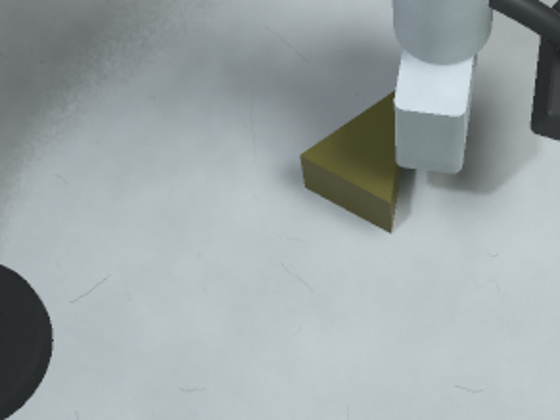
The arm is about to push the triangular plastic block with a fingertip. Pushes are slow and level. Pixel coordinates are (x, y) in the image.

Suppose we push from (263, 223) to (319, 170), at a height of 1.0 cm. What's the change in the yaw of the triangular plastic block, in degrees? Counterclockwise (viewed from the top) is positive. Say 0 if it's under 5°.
-40
